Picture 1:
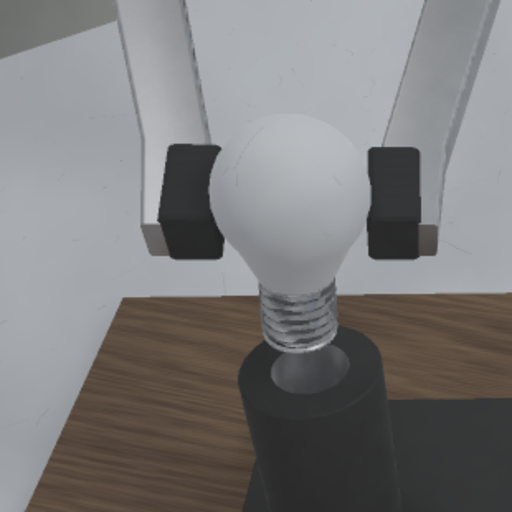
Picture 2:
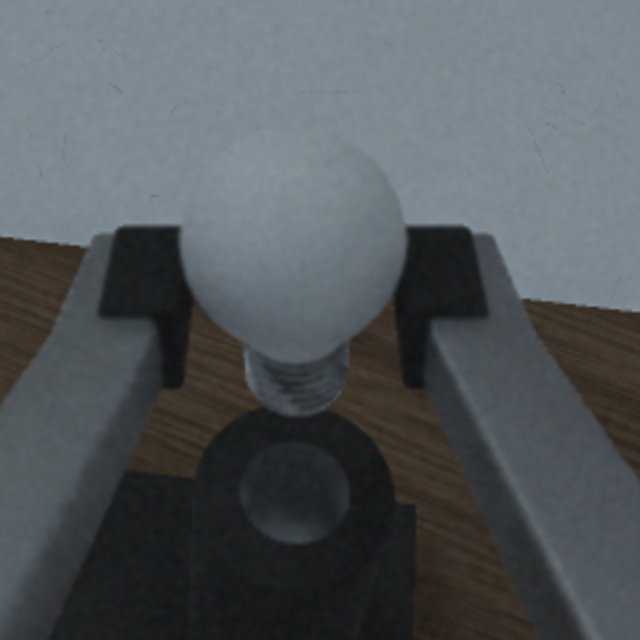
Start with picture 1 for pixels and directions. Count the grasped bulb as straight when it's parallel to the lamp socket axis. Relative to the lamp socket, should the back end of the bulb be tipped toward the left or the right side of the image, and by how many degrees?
Toward the left side, 5 degrees
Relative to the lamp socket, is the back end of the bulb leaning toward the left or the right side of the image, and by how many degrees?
Toward the right side, 5 degrees
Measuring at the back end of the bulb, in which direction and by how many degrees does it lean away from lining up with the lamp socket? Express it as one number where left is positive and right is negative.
-5°
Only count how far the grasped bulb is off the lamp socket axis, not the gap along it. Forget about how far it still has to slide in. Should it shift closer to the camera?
No
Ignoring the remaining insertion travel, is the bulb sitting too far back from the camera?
No.
